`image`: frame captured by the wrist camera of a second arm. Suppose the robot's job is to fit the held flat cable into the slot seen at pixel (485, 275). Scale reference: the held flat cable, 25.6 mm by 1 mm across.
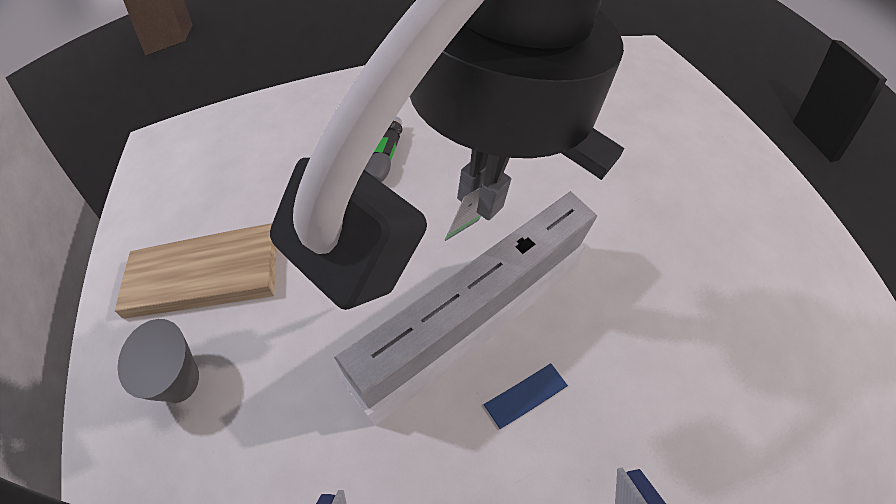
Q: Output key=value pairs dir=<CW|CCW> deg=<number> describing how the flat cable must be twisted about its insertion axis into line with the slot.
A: dir=CCW deg=2
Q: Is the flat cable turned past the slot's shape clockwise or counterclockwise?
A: clockwise
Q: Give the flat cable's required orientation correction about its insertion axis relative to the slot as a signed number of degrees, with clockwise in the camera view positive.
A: -2°
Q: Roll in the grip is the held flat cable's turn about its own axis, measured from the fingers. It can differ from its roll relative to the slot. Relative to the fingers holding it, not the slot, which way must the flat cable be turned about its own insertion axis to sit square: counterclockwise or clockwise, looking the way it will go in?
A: Counterclockwise
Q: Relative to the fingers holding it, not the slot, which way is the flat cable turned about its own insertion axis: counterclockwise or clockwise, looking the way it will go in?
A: Clockwise
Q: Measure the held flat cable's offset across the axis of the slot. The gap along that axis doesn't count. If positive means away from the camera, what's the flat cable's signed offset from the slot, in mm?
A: +25 mm
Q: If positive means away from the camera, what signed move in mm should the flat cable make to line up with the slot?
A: -25 mm
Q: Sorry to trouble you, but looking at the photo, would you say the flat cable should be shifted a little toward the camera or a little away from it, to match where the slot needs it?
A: toward
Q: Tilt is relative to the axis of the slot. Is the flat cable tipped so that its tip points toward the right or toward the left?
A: Its tip points toward the left.
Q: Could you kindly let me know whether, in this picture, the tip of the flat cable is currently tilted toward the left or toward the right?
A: The tip is tilted toward the left.
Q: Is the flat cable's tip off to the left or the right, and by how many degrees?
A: The left, 8°
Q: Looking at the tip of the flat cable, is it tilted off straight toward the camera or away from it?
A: Away
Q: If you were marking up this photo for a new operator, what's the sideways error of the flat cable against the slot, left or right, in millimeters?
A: Left, 20 mm
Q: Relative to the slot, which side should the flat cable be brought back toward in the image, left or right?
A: Right
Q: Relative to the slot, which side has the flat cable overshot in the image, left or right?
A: Left
